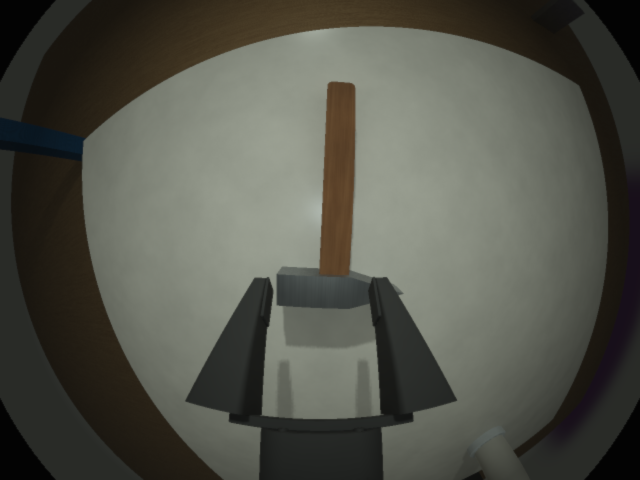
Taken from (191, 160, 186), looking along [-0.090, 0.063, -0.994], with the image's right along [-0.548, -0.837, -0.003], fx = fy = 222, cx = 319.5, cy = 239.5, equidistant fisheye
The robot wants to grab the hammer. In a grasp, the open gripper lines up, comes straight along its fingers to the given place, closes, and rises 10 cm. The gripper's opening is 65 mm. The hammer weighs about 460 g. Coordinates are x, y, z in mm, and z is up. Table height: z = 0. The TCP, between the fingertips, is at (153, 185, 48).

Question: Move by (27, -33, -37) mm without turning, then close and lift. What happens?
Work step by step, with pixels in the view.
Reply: Open fingertips: (296, 220) and (377, 220)
Their height above the table: 11 mm
Way in: clear.
The fingers overlap it by 18 mm from their tips.
Width at the pads: 23 mm
Once gripped, the pads press on it head-on.
Weight: about 460 g
Center of mass: (329, 277)
The pads can hold that.
Answer: It's held firmly, and lifts cleanly.

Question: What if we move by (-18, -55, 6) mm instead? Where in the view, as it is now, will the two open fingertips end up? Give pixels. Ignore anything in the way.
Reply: (359, 263) and (449, 260)

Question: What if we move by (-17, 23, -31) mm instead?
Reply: (269, 302) and (347, 303)
